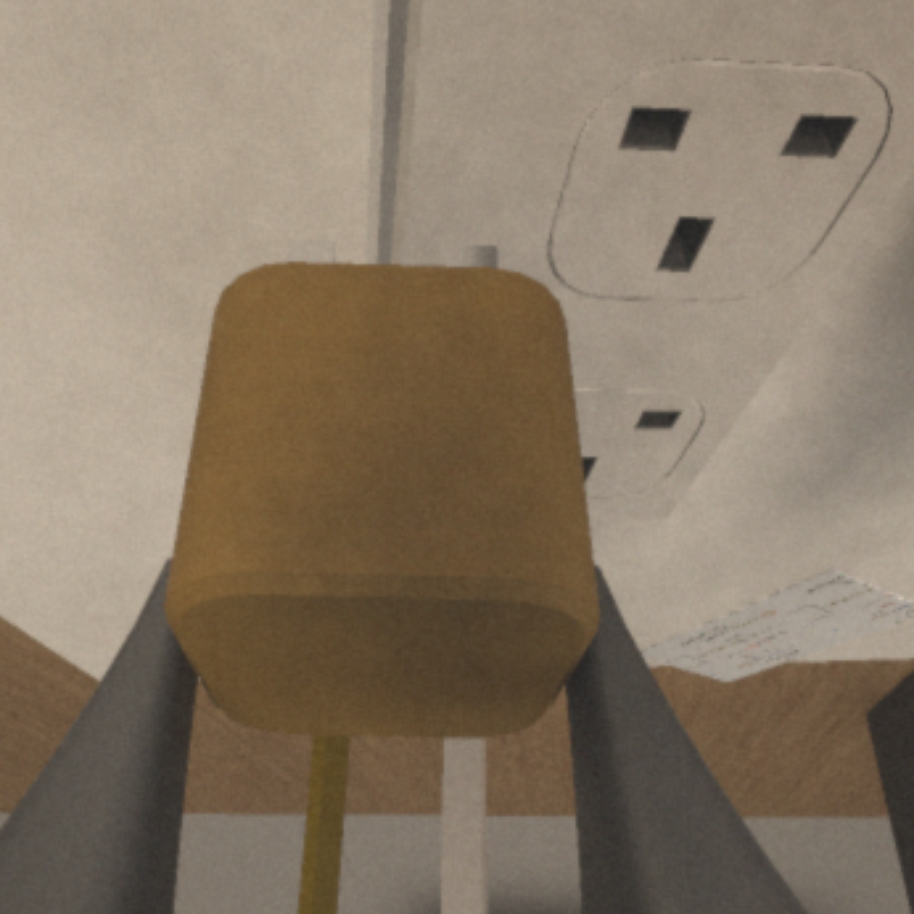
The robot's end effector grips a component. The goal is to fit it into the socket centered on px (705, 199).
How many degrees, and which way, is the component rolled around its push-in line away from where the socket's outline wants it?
2° counterclockwise.
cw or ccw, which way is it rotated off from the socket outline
ccw
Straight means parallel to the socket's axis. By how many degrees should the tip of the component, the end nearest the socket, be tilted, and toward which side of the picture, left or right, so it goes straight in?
2° to the left
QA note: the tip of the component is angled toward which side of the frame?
Right
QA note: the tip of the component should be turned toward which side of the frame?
Left
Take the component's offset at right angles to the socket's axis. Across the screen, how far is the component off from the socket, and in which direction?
45.9 mm to the left
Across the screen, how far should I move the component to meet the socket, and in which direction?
45.9 mm to the right
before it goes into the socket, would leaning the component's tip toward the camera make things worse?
no
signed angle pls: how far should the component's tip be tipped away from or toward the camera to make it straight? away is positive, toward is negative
-2°
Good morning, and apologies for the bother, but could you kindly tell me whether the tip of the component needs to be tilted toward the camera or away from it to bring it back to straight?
Toward
